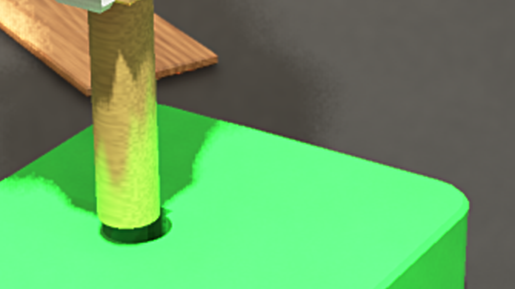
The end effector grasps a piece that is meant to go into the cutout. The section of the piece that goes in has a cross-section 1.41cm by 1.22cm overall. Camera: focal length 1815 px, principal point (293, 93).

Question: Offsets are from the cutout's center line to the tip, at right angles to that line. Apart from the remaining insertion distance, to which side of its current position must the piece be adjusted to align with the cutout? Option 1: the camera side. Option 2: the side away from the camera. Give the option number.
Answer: 2
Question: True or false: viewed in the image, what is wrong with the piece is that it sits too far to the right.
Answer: False
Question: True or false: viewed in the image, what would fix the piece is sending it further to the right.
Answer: True
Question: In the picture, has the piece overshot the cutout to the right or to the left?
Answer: It has overshot to the left.
